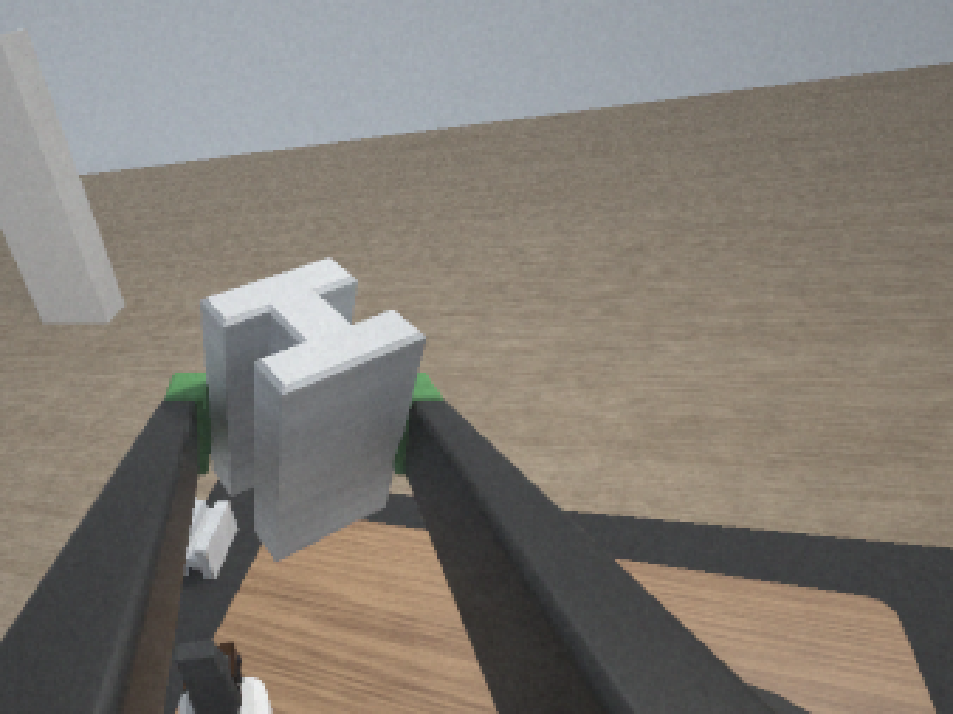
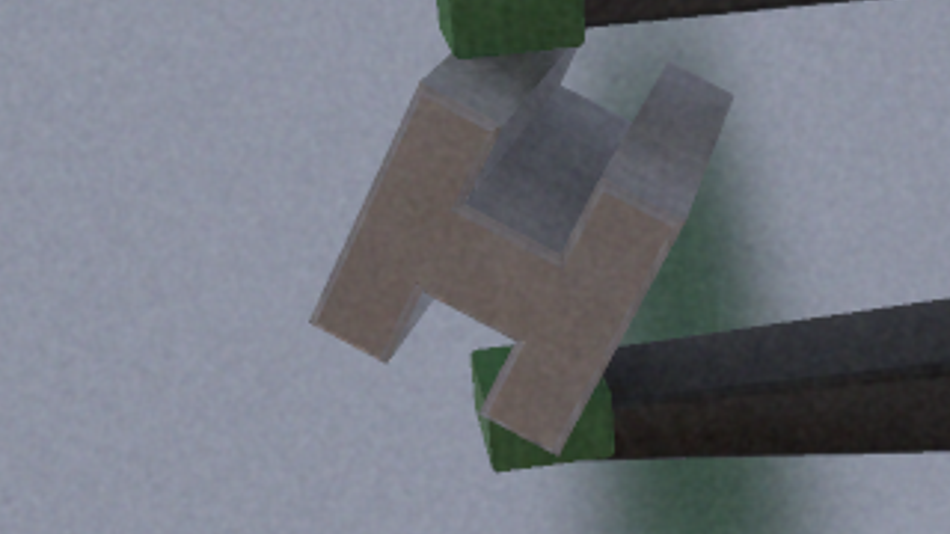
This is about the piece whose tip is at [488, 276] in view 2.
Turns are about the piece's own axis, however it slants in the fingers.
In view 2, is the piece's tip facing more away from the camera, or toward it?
Toward
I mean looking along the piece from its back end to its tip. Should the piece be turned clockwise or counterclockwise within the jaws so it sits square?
Clockwise
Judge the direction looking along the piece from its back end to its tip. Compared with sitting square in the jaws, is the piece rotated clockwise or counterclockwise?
Counterclockwise
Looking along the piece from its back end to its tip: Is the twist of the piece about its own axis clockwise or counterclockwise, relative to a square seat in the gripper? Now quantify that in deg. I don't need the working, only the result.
Counterclockwise, 30°
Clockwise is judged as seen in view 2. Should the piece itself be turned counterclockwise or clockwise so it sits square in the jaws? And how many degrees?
Counterclockwise, 30°
